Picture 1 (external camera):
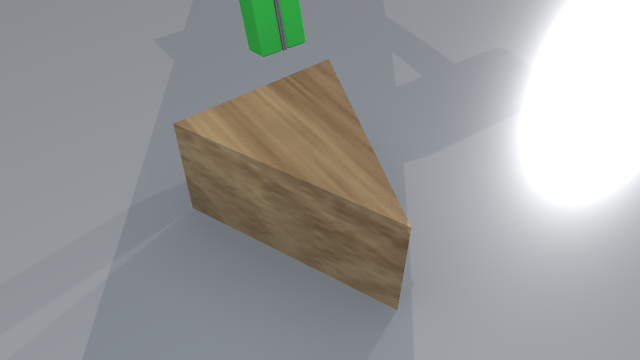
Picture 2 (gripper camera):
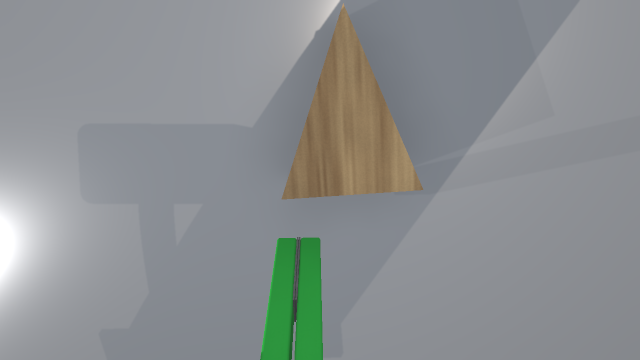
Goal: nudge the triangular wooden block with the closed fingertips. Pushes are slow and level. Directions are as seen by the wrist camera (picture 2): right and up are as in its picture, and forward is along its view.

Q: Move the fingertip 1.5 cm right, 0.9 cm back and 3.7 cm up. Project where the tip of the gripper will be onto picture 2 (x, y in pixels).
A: (330, 173)

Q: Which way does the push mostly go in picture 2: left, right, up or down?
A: up

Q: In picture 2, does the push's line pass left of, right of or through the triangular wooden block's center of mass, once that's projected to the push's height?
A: Through it

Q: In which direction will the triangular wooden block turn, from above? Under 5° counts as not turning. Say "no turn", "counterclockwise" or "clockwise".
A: no turn
